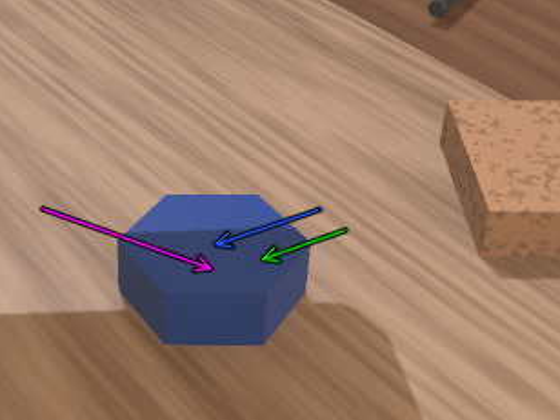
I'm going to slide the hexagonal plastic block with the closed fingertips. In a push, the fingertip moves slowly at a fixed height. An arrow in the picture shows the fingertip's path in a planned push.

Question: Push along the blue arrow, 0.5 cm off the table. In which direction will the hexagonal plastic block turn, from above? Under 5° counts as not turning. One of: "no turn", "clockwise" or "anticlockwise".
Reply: anticlockwise
